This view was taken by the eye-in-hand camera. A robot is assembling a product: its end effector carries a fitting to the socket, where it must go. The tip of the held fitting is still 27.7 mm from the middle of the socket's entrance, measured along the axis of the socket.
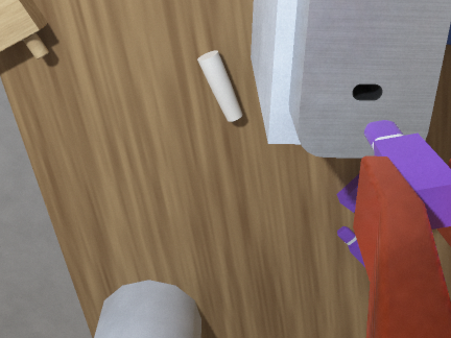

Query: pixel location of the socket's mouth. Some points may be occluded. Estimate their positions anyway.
(367, 92)
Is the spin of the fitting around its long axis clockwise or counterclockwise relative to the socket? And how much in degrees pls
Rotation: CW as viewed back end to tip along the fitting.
counterclockwise, 12°
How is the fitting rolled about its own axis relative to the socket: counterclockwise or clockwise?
counterclockwise
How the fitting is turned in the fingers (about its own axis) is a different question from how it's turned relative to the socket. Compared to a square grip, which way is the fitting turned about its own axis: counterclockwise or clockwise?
counterclockwise
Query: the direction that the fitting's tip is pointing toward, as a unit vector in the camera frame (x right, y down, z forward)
[-0.07, -0.45, 0.89]
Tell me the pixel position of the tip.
(378, 126)
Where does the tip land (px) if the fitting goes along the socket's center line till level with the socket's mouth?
(354, 92)
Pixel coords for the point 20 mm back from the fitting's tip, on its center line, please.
(402, 163)
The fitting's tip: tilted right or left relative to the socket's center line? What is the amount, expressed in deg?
left, 1°
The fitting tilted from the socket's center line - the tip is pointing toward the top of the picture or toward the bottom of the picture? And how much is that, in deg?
up, 2°
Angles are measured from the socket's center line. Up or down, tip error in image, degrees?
Up 2°
